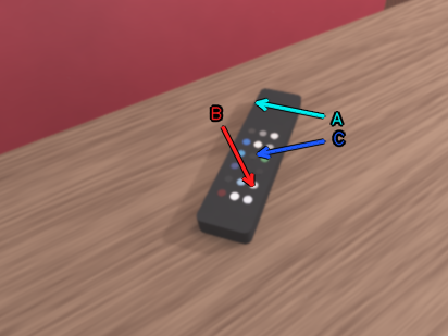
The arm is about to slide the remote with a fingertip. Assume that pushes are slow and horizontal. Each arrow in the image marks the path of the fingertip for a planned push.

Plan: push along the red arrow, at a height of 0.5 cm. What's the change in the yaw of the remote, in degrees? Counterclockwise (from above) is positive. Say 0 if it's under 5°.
19
